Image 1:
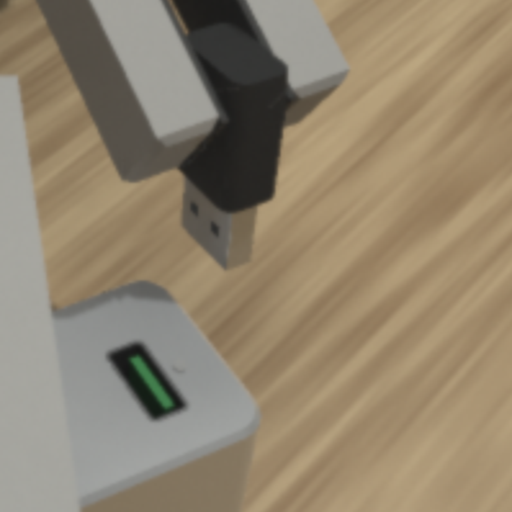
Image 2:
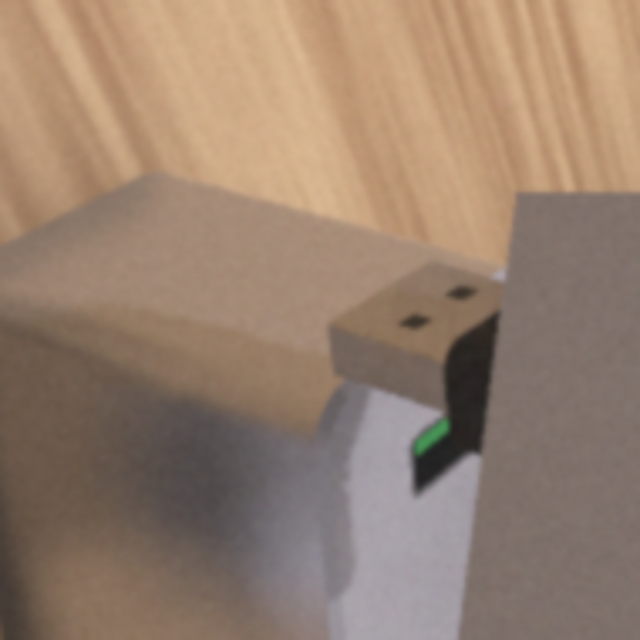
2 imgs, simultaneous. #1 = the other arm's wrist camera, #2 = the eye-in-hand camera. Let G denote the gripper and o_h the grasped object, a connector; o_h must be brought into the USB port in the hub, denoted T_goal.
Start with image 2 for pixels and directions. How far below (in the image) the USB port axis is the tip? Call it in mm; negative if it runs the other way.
-7.4
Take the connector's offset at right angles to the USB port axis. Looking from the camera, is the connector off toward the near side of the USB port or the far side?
Near side
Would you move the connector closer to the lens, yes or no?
No
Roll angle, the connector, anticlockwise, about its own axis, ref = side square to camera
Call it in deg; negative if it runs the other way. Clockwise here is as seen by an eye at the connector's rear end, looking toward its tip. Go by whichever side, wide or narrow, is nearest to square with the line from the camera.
36
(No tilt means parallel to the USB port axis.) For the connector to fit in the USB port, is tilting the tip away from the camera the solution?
No
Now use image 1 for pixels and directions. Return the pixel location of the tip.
[214, 244]
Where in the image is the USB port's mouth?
[146, 380]
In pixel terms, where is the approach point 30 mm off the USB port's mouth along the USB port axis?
[159, 226]
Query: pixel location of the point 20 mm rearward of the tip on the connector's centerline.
[226, 133]
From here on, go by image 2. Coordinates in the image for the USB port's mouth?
[456, 434]
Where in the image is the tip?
[382, 315]
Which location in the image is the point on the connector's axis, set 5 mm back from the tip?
[433, 332]
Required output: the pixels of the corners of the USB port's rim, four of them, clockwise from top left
[411, 442], [495, 377], [497, 427], [415, 494]
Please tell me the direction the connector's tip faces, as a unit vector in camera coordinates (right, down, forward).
[-0.84, -0.26, 0.48]
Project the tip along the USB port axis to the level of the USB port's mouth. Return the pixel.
[335, 301]
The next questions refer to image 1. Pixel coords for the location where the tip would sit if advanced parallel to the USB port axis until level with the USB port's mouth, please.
[211, 264]
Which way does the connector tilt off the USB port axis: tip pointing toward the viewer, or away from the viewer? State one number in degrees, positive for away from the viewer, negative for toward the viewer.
-5
